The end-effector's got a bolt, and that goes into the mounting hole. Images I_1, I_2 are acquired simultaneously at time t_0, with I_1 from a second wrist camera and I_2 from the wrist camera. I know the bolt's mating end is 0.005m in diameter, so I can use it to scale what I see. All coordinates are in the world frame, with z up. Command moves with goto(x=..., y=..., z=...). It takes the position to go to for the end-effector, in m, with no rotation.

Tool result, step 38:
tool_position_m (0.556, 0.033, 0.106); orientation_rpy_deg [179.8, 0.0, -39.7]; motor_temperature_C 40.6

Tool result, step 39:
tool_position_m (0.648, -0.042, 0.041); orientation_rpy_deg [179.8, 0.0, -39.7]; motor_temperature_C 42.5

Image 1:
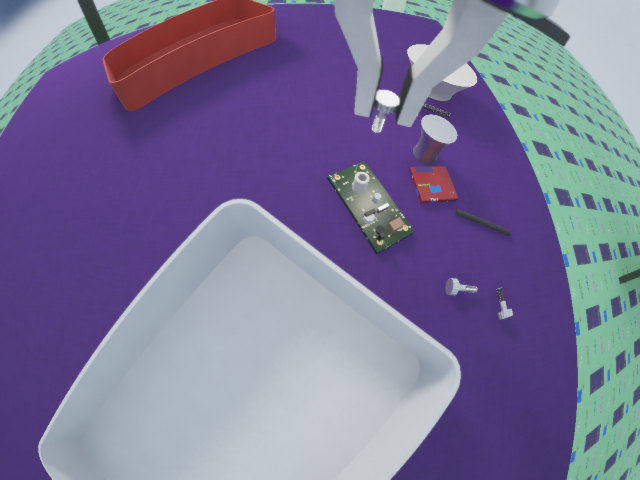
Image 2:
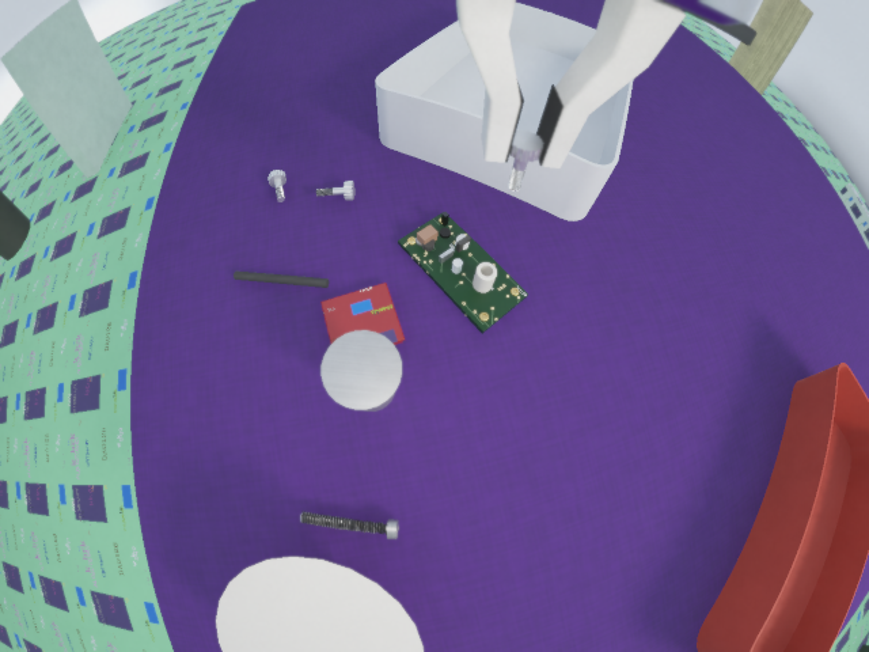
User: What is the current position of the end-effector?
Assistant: (0.648, -0.042, 0.041)

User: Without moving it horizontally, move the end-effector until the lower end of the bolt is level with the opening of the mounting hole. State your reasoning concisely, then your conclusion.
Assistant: Now at (0.648, -0.042, 0.041)
Move by (0.000, 0.000, -0.054)
x: 0.648 + 0.000 = 0.648
y: -0.042 + 0.000 = -0.042
z: 0.041 - 0.054 = -0.013
Answer: goto(x=0.648, y=-0.042, z=-0.013)

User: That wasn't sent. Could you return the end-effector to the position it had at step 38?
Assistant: goto(x=0.556, y=0.033, z=0.106)
